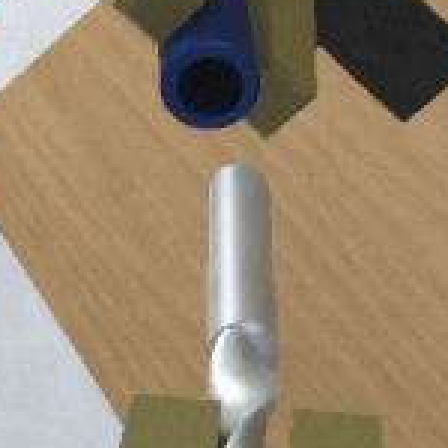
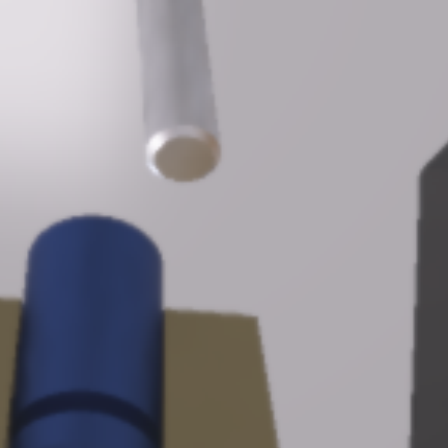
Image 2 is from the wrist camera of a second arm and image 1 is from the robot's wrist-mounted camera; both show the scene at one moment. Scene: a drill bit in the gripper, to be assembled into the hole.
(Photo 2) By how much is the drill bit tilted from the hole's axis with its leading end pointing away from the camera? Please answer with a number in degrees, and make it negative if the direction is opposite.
1
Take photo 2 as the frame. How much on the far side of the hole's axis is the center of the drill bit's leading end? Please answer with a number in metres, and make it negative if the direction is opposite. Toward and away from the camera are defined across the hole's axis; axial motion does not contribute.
-0.003
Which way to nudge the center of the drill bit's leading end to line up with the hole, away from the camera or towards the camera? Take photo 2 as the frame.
Away
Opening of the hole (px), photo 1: (210, 87)
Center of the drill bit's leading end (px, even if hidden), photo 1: (239, 188)
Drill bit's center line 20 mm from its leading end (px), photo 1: (241, 292)
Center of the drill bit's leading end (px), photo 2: (183, 159)
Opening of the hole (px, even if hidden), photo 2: (95, 262)
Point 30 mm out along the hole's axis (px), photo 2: (107, 37)
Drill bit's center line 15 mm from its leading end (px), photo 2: (173, 48)
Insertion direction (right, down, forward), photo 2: [-0.08, 0.53, -0.85]
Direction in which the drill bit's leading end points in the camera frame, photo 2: [-0.03, 0.54, -0.84]
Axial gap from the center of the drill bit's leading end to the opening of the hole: 0.009 m
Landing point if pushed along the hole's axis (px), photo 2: (184, 239)
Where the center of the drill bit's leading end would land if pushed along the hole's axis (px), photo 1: (233, 145)
